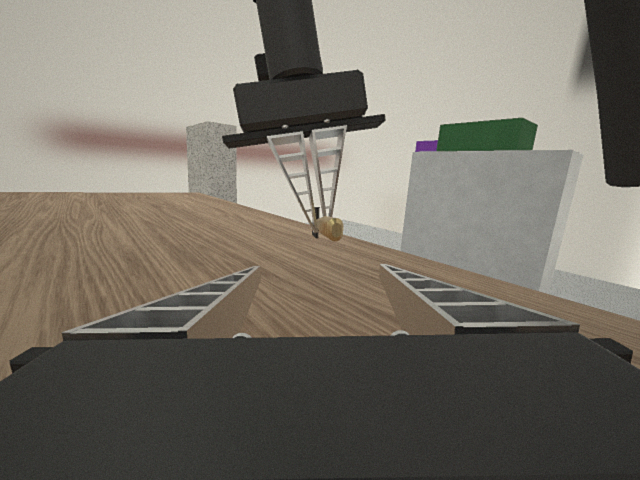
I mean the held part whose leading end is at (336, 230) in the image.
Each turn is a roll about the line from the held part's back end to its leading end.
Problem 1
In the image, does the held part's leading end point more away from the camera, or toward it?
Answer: toward
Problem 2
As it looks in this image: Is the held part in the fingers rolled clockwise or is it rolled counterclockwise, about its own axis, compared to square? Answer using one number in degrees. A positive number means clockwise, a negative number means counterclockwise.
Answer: 12
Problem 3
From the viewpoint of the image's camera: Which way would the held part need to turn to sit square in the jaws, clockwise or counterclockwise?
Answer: counterclockwise
